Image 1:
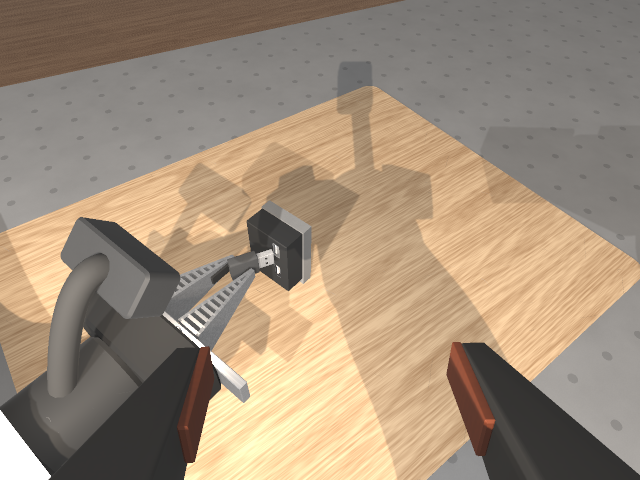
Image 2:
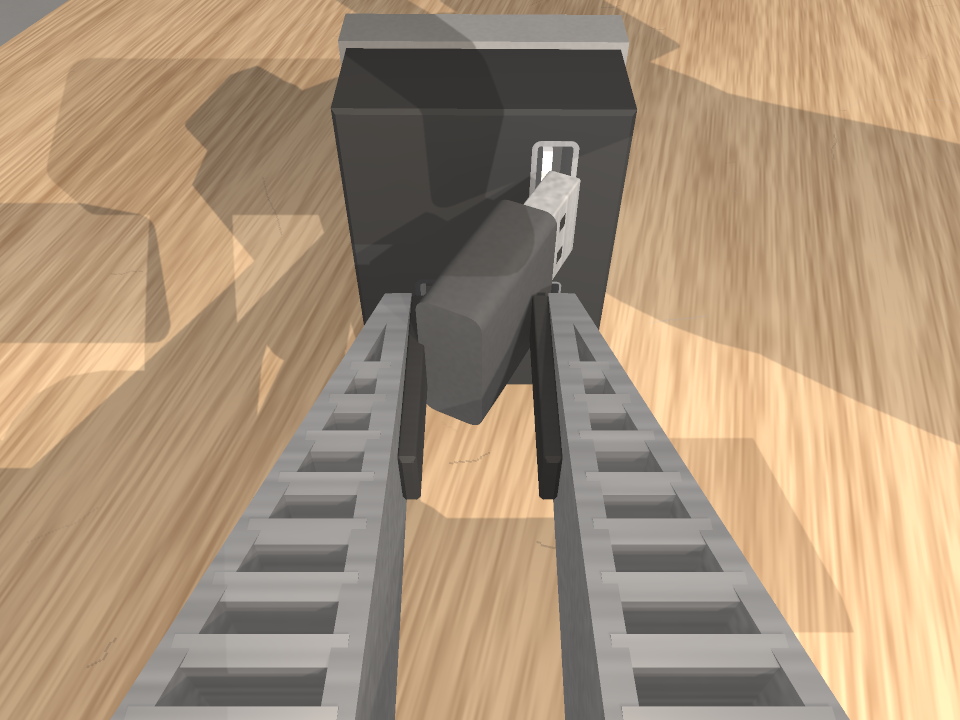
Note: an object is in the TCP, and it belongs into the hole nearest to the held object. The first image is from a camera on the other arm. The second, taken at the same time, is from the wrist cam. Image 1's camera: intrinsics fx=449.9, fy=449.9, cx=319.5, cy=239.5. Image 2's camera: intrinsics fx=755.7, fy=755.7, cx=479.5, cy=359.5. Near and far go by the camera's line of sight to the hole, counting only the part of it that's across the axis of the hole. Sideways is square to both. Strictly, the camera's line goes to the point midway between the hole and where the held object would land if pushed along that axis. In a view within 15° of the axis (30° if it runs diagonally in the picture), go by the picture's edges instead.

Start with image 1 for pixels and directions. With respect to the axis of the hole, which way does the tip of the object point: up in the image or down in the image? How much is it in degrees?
down, 23°
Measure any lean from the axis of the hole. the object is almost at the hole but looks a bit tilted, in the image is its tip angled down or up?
its tip is angled down.
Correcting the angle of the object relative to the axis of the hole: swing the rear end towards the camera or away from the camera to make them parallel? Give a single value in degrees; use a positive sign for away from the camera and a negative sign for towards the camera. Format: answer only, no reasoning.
-14
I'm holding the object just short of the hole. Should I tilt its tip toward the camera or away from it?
Away from the camera.
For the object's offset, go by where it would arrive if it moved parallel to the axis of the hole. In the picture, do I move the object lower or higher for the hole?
Move it higher in the picture.
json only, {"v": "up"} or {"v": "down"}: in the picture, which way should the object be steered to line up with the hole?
{"v": "up"}
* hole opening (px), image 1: [276, 250]
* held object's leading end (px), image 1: [273, 256]
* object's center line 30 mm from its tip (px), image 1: [233, 269]
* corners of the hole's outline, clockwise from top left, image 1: [273, 243], [278, 247], [279, 257], [274, 254]
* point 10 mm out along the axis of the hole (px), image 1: [266, 259]
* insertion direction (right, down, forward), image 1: [0.63, -0.58, 0.52]
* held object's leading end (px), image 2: [561, 210]
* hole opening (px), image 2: [552, 184]
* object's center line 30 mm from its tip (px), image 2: [459, 354]
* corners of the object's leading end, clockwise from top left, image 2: [549, 168], [581, 177], [572, 249], [543, 240]
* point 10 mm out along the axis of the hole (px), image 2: [557, 229]
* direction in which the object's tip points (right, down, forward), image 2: [0.45, -0.66, 0.60]
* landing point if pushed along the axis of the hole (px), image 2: [559, 191]
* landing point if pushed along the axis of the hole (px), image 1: [277, 252]
